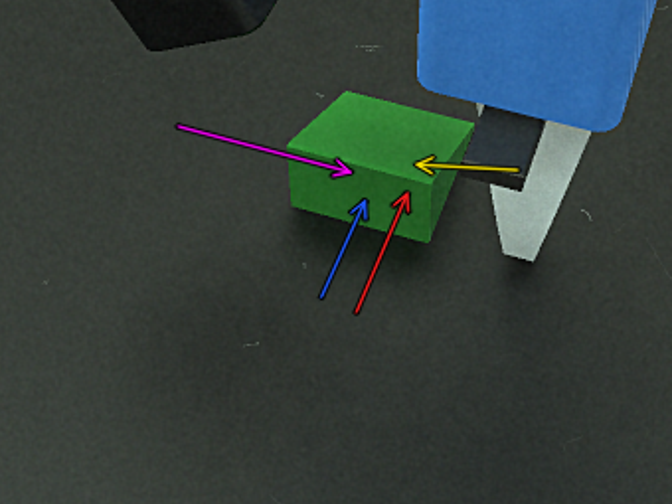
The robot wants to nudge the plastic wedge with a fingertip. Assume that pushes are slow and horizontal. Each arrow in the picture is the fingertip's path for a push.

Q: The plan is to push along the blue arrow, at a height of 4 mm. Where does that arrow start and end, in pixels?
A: From (321, 297) to (364, 201)

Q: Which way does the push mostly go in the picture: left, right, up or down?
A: up

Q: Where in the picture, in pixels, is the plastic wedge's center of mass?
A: (378, 161)

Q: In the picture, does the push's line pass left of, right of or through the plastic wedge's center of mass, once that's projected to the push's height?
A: Through it

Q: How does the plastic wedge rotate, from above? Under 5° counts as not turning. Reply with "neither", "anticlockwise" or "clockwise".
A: neither
